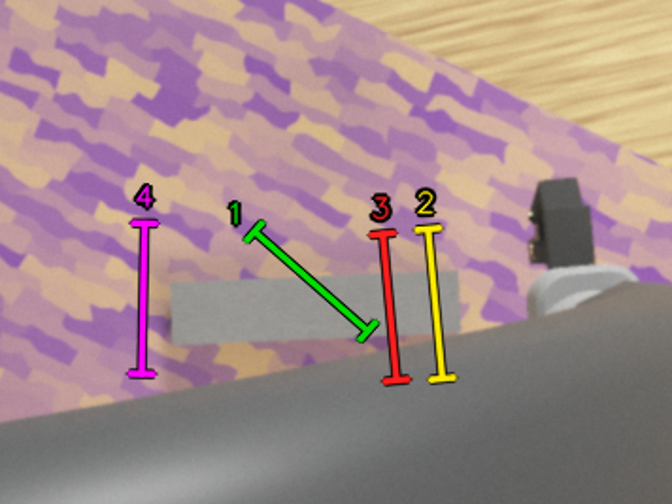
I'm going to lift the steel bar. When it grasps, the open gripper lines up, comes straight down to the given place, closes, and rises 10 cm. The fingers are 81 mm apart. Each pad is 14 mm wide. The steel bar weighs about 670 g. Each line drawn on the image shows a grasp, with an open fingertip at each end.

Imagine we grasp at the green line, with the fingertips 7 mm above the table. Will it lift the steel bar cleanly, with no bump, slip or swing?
No.
